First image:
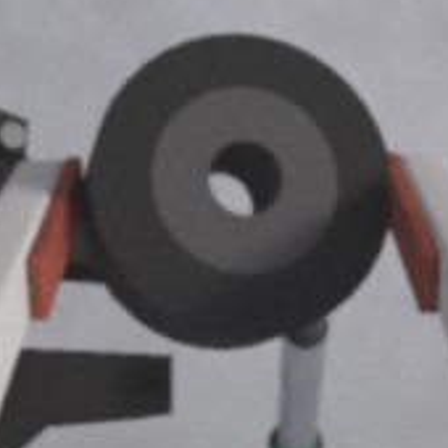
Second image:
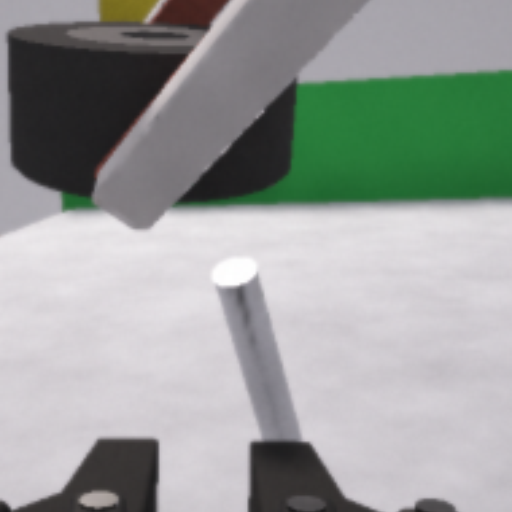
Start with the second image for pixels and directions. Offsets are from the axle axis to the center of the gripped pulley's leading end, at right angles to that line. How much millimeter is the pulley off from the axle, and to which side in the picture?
7 mm to the left
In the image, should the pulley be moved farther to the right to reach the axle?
Yes
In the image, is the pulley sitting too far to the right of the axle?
No
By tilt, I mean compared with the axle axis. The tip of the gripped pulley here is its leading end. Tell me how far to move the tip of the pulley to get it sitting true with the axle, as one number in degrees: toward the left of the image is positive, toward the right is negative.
-18°
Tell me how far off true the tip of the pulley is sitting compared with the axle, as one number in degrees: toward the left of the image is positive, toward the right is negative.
18°
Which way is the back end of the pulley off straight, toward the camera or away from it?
Away from the camera, by 10°.
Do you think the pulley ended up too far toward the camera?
Yes
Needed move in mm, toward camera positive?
-12 mm
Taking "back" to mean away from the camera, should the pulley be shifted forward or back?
back
